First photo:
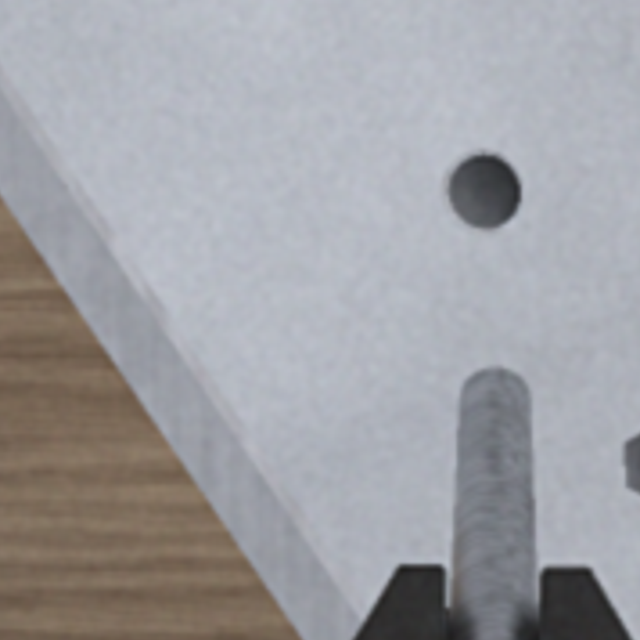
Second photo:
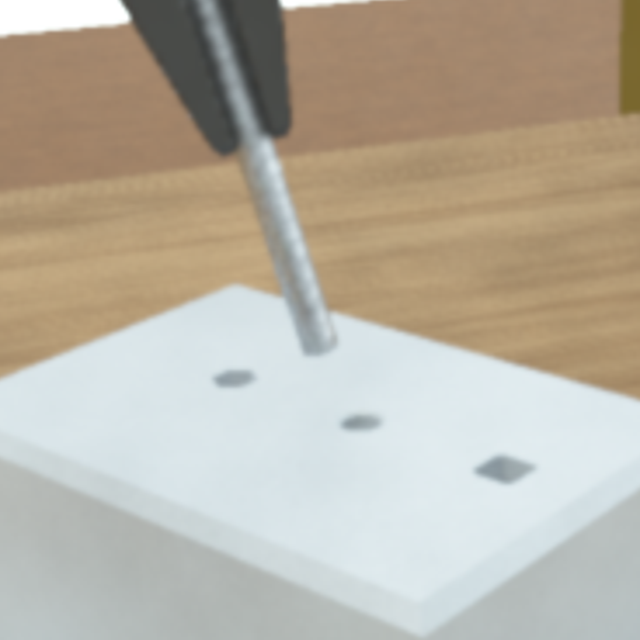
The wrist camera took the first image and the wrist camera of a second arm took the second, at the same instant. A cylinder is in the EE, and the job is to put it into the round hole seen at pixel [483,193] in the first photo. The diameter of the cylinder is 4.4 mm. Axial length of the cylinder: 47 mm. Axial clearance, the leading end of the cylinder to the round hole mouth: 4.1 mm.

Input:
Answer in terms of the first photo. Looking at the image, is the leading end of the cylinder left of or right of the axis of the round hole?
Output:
Right
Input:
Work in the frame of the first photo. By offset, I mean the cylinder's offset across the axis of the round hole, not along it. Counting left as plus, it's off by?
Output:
-1.8 mm
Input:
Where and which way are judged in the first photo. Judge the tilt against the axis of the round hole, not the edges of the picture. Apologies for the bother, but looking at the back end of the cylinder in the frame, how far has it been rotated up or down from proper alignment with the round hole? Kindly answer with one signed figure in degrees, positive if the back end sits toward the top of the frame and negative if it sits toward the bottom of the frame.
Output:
-9.3°
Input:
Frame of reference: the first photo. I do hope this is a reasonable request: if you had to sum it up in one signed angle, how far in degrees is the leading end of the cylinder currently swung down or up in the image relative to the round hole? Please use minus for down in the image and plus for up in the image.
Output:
+9.3°
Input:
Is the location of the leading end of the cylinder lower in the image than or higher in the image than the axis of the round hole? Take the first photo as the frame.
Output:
Lower
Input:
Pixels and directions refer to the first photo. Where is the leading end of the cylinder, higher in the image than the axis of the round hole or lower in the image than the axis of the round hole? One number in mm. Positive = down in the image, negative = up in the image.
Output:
11.7
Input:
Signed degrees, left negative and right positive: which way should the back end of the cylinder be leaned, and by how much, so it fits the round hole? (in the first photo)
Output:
-12.6°
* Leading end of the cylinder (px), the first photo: (495, 398)
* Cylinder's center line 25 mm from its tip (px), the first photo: (493, 620)
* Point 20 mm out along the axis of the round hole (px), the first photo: (394, 256)
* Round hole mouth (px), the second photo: (361, 420)
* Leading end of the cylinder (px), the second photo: (321, 350)
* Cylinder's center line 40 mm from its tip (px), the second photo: (209, 14)
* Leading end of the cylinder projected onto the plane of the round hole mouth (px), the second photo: (323, 382)
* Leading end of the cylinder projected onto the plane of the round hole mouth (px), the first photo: (509, 381)
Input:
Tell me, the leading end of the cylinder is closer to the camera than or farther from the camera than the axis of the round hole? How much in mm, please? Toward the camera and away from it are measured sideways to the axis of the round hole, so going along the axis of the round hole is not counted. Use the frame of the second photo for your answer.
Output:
Farther, 11.2 mm
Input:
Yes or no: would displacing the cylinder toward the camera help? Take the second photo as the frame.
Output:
Yes
